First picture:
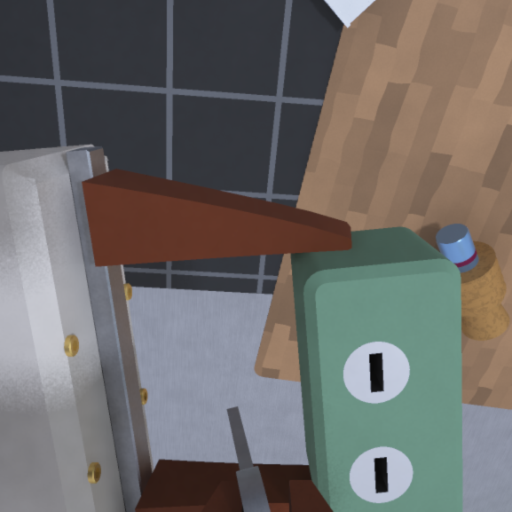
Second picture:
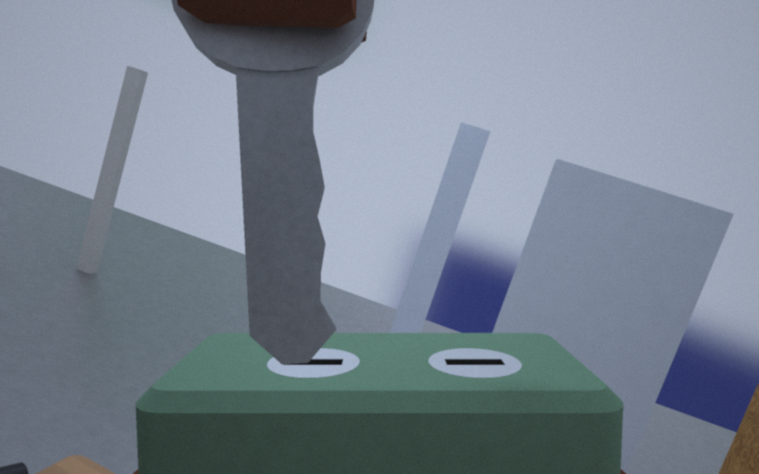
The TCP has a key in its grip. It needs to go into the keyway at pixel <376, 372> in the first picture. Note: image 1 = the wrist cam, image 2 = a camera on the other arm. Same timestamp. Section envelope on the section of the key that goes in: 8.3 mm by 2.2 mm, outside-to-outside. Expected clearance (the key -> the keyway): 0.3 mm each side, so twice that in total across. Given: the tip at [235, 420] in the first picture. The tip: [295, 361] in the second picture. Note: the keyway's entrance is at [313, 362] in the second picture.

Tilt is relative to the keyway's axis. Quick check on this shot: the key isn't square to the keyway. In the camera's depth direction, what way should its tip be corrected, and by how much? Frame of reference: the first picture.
Toward the camera, 2.4°
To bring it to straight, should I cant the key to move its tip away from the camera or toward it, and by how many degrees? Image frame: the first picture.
Tip toward the camera, 2.4°
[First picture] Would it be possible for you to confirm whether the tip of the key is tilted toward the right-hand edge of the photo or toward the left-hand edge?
It is tilted toward the left-hand edge.
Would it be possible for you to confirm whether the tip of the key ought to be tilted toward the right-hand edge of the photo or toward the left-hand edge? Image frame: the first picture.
It ought to be tilted toward the right-hand edge.
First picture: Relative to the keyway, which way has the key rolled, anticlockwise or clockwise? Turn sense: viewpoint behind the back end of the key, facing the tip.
Anticlockwise
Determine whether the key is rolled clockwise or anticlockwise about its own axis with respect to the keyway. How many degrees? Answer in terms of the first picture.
6.2° anticlockwise
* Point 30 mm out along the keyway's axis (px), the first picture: [416, 453]
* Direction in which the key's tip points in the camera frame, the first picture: [-0.15, -0.17, 0.97]
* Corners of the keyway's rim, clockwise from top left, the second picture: [286, 359], [343, 359], [342, 365], [283, 365]
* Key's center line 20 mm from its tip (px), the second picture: [284, 159]
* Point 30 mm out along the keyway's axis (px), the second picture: [311, 168]
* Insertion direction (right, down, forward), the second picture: [0.00, 1.00, 0.09]
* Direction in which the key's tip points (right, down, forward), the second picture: [0.06, 1.00, -0.02]
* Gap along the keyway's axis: 10.1 mm
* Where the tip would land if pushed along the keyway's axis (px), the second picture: [297, 459]
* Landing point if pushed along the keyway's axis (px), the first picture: [235, 395]
